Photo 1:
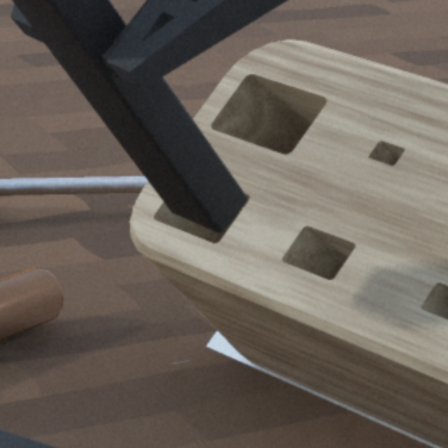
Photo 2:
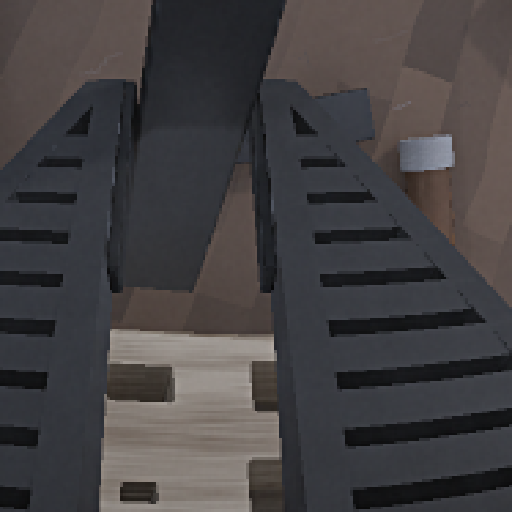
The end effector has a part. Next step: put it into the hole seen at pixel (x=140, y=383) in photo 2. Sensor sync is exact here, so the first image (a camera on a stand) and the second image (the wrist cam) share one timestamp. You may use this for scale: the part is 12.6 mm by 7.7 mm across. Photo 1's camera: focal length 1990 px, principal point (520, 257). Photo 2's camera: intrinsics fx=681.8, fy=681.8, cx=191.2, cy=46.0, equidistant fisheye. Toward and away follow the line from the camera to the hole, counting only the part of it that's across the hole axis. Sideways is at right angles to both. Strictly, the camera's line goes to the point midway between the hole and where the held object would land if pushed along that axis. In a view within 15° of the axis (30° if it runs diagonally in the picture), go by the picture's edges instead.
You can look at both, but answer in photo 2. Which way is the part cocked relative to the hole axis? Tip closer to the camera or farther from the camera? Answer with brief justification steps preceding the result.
If it were straight, the part would be seen about 33° from end-on
It's seen about 29° from end-on
Its back end leans 33 - 29 = 4° closer to the camera, so its tip points farther from the camera
Final answer: Farther
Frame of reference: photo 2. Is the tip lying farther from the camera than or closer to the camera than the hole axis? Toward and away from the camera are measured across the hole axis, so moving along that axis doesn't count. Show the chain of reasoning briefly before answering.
Photo 2: tip at (156, 268), hole at (140, 383)
Photo 1: tip at (209, 205), hole at (318, 252)
Let g be the gap along the axis, d the offset away from photo 2's camera, and s the offset to the right in photo 2
s ≈ -1.2 mm
In photo 2 it looks 19.1 mm out along the axis: 0.4 g + 0.92 d + 0.01 s = 19.1
In photo 1 it looks 17.2 mm out along the axis: 0.7 g - 0.15 d + 0.7 s = 17.2
Solving: g = 27.6 mm, d = 8.8 mm
Final answer: Farther
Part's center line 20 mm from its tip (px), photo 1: (151, 124)
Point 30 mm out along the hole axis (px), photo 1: (233, 153)
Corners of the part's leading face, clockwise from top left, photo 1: (199, 177), (250, 198), (220, 233), (169, 211)
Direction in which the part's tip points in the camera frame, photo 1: [0.34, 0.60, 0.73]
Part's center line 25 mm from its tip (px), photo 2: (175, 182)
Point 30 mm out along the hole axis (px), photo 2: (156, 307)
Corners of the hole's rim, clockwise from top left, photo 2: (107, 362), (174, 366), (174, 403), (105, 399)
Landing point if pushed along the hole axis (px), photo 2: (142, 342)
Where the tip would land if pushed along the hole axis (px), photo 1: (289, 293)
